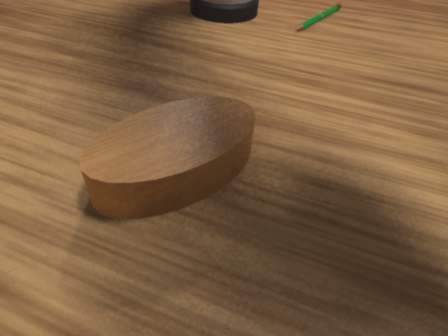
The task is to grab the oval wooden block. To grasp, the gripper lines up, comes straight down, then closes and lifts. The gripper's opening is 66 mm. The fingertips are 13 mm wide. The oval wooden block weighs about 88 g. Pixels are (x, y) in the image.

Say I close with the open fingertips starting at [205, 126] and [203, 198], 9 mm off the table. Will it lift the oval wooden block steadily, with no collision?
No.
